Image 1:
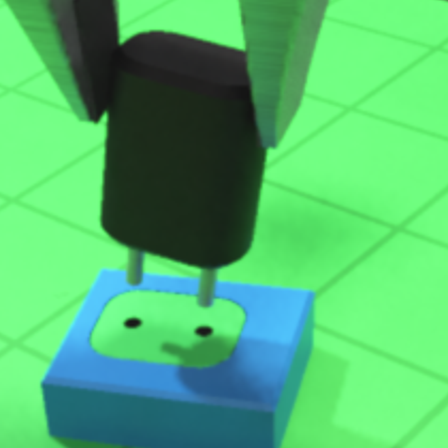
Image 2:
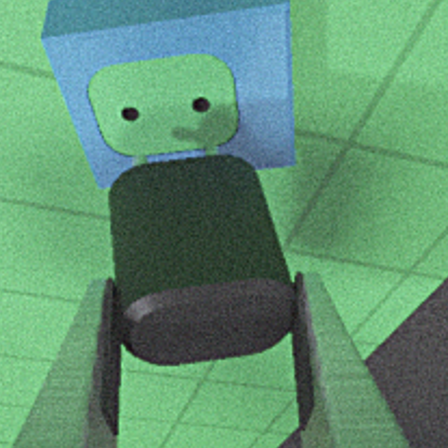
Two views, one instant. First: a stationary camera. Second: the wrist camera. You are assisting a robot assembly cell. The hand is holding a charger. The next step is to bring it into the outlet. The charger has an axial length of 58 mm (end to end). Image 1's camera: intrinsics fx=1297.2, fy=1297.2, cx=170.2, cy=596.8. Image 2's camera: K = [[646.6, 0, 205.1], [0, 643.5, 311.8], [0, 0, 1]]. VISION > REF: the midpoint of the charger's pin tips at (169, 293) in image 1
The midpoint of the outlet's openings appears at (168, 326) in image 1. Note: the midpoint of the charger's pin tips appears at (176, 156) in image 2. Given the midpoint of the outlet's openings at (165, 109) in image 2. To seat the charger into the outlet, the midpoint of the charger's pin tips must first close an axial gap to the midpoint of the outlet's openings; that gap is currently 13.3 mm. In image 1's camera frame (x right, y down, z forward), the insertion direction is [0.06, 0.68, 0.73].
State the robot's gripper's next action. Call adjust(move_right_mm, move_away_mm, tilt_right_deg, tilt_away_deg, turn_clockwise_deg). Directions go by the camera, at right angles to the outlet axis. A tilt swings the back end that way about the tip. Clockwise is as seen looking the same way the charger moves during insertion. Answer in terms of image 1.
adjust(-0.8, 5.0, -9, -2, -7)

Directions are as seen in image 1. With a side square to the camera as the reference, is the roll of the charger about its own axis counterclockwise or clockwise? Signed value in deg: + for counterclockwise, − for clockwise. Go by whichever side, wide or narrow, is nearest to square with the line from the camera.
-18
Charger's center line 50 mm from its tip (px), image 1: (191, 95)
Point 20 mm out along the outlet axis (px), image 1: (163, 258)
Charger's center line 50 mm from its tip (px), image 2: (205, 300)
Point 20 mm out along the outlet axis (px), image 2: (164, 162)
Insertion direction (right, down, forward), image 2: [-0.02, -0.83, 0.56]
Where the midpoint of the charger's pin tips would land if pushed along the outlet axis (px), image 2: (176, 121)
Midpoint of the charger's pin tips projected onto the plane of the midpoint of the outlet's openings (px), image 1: (172, 338)

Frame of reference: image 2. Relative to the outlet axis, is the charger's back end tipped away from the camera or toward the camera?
Toward
